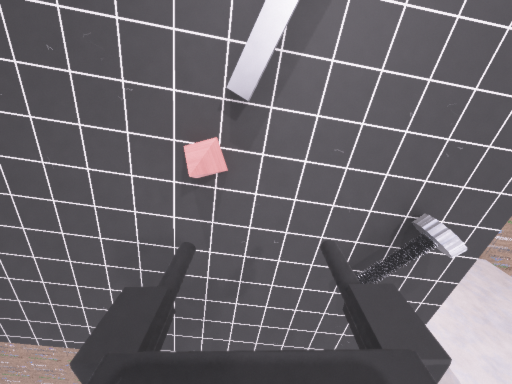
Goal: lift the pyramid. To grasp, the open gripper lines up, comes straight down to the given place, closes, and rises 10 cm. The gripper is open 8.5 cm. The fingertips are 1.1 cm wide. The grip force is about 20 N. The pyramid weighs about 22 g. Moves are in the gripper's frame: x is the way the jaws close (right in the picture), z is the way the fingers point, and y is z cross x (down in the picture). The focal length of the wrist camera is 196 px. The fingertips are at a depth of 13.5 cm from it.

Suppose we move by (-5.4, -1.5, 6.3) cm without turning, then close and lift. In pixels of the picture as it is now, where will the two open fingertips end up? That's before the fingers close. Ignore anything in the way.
(156, 193) and (245, 191)

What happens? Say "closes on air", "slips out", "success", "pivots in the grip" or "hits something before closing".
closes on air

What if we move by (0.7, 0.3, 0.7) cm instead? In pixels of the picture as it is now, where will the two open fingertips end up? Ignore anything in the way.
(209, 244) and (326, 243)

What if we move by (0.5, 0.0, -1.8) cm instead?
(195, 268) and (337, 266)
